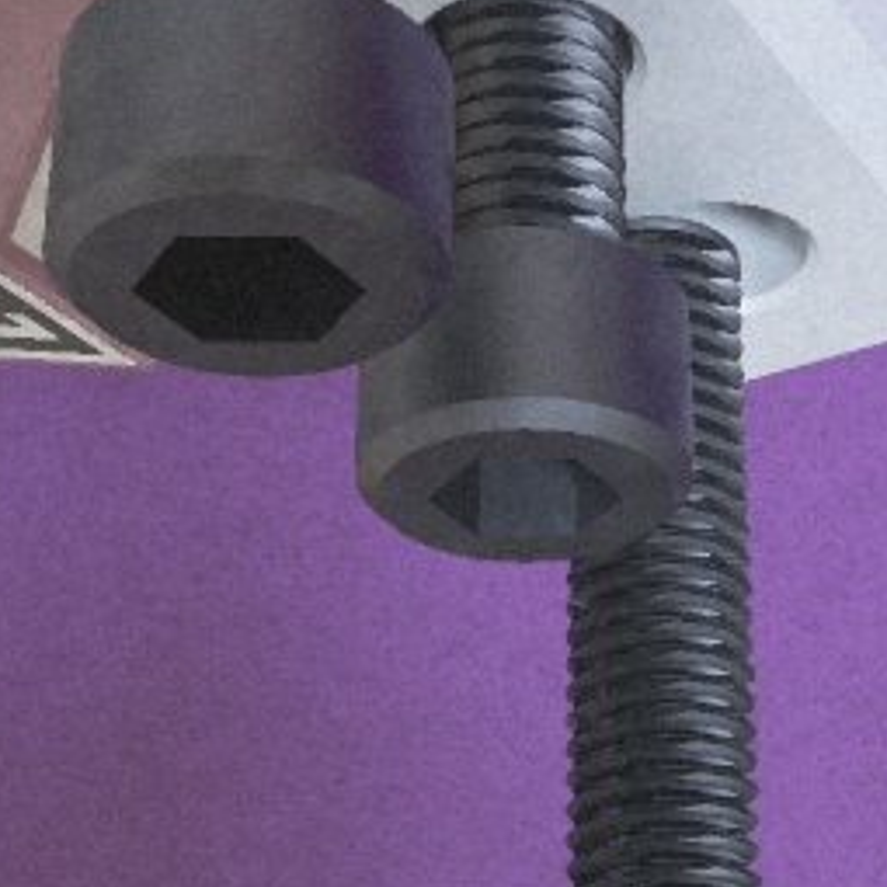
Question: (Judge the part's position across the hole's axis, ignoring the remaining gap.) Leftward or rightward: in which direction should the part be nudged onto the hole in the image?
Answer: Rightward
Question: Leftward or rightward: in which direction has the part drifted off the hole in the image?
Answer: Leftward
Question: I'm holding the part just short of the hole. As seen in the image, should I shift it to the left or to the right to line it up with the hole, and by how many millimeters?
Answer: To the right, 2.7 mm
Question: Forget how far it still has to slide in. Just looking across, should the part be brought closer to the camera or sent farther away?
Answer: farther away
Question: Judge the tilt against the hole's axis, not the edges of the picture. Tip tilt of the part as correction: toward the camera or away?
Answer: As correction, the tip should be tilted 2° away from the camera.
